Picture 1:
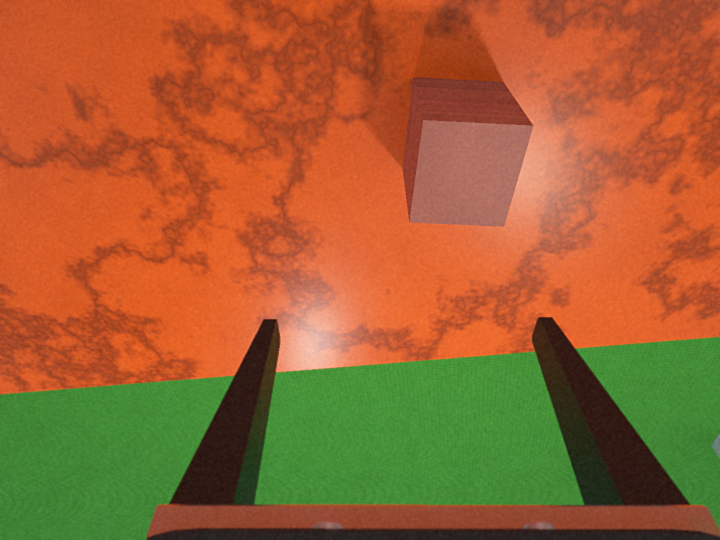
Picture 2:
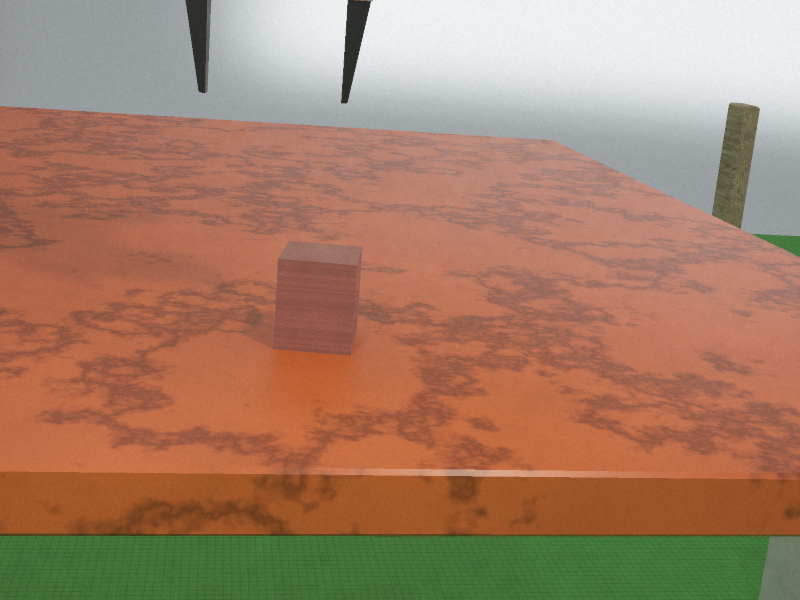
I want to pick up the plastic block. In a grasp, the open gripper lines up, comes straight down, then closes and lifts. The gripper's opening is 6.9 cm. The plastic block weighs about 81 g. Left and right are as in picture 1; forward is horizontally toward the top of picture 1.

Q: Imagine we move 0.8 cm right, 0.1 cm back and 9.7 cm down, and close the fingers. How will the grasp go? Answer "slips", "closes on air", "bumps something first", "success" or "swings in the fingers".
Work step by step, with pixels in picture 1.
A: Open fingertips: [330, 166] and [491, 164]
Their height above the table: 3.2 cm
Way in: a finger hits the plastic block at [507, 175].
Answer: bumps something first

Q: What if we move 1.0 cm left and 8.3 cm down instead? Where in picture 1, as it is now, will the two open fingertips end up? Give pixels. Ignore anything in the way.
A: [282, 180] and [452, 178]

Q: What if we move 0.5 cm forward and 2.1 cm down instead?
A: [287, 266] and [518, 264]
